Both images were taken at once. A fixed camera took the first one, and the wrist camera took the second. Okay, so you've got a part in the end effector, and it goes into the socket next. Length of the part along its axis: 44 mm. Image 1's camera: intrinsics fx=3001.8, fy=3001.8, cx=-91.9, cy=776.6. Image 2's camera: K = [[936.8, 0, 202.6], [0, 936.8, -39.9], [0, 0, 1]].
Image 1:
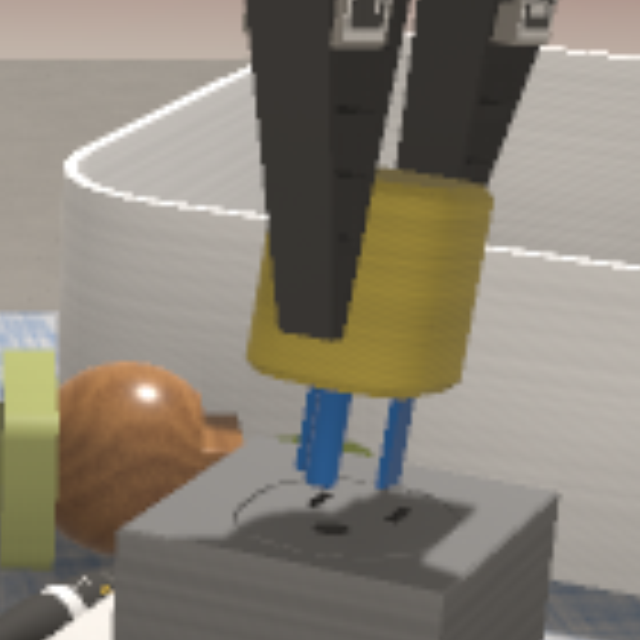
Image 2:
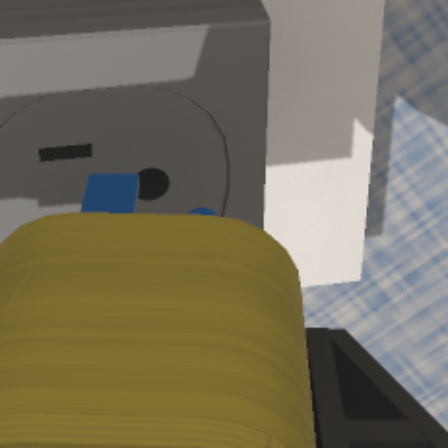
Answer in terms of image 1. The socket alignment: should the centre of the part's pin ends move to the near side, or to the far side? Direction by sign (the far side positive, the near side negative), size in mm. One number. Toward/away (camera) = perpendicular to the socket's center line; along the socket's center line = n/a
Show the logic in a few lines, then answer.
Image 1: leading end at (334, 481), socket at (346, 517)
Image 2: leading end at (156, 219), socket at (106, 188)
Let g be the gap along the axis, d the offset away from image 1's camera, and s the offset to the right in image 1
s ≈ -2.1 mm
In image 1 it looks 5.0 mm out along the axis: 0.94 g + 0.34 d = 5.0
In image 2 it looks 5.9 mm across the axis (right is positive): -0.95 d - 0.3 s = 5.9
Solving: g = 7.3 mm, d = -5.5 mm
=> +5.5

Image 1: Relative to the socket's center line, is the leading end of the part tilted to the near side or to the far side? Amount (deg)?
near side, 10°

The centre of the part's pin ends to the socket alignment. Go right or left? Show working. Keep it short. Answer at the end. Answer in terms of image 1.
Leading end at (334, 481), socket at (346, 517)
Gap along the axis ≈ 7.3 mm
Pushed straight in, it lands at (330, 528)
Its miss has a component of 14.7 px left
Scale that way ≈ 6.83 px/mm
Offset = 14.7 / 6.83 = 2.2 mm
=> right

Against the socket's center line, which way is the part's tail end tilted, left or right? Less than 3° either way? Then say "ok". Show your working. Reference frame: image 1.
Leading end at (334, 481)
30 mm back along its center line: (370, 276)
If it were straight, that would be at (349, 281)
The difference has a component of 19.9 px right
At about 7.09 px/mm, that's 19.9 / 7.09 = 2.8 mm
Its tail end leans asin(2.8 / 30) = 5° that way, so its leading end points left
=> right
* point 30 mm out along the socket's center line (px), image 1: (361, 321)
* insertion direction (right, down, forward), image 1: [-0.01, 0.91, 0.42]
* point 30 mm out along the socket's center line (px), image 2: (126, 361)
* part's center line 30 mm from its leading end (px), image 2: (132, 409)
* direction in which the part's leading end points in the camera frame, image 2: [0.03, -0.37, 0.93]
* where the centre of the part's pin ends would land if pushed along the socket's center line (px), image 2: (150, 184)
